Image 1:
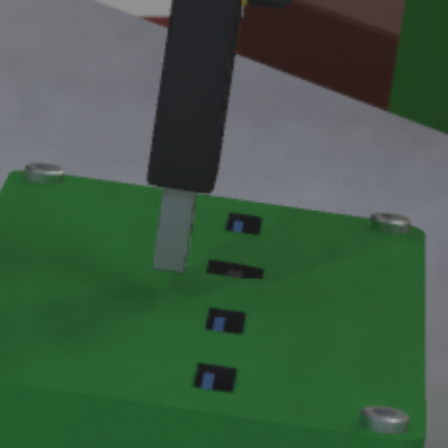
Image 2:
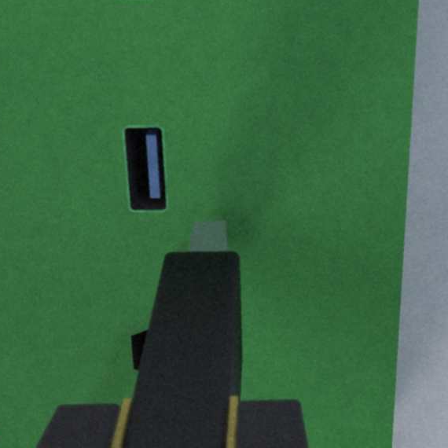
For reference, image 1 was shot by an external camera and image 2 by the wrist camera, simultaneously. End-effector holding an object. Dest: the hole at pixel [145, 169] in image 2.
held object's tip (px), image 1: (170, 263)
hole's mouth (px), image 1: (225, 321)
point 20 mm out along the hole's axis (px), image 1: (246, 179)
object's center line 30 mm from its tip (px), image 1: (200, 51)
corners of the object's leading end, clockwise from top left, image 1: (156, 253), (188, 257), (183, 274), (151, 269)
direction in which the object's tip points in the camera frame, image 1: [-0.13, 0.96, 0.24]
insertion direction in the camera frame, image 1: [-0.12, 0.95, 0.27]
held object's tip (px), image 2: (211, 257)
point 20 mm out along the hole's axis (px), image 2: (121, 237)
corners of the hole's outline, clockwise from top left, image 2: (124, 127), (161, 127), (166, 209), (130, 210)
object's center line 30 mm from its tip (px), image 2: (192, 404)
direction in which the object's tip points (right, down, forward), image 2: [-0.05, -0.41, 0.91]
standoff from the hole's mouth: 4.0 mm
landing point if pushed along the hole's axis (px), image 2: (213, 243)
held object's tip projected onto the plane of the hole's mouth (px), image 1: (166, 291)

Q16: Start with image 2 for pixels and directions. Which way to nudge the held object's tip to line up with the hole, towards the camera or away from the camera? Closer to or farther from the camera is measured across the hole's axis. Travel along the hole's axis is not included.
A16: towards

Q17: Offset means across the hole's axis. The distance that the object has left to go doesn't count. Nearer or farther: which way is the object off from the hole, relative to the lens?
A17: Farther

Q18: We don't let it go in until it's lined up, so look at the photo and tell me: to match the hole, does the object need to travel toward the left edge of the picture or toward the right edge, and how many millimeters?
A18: Toward the left edge, 11.6 mm

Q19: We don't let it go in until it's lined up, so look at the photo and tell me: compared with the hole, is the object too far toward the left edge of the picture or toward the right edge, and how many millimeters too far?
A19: Toward the right edge, 11.6 mm

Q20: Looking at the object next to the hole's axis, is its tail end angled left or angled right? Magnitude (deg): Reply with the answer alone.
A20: 0 deg

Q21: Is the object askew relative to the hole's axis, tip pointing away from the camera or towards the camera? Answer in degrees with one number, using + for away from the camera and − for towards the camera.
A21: -2

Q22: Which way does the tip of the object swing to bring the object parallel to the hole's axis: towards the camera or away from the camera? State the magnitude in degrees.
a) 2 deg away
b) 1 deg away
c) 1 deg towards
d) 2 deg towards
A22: a

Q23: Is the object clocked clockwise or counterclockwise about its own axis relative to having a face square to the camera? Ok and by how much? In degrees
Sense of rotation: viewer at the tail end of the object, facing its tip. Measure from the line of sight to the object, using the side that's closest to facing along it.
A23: counterclockwise, 8 deg
